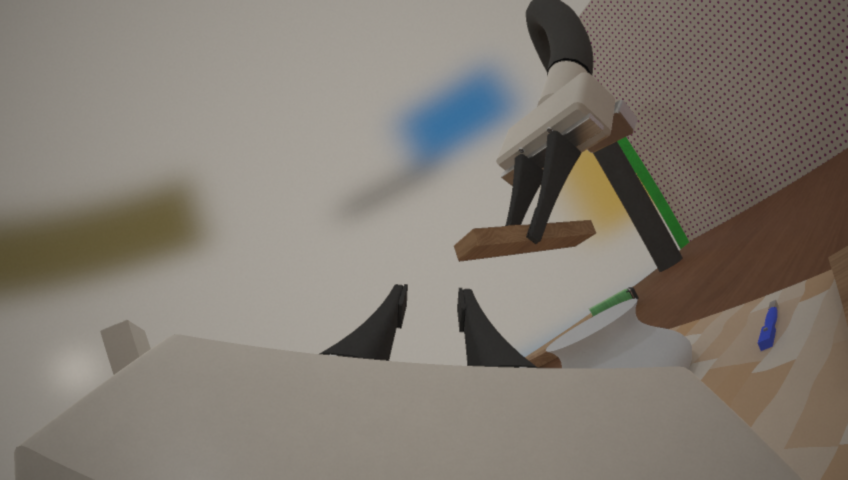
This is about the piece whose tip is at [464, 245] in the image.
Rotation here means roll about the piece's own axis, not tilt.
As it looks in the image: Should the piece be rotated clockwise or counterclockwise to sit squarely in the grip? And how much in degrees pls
8° clockwise
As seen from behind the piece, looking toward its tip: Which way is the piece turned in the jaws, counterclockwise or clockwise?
clockwise
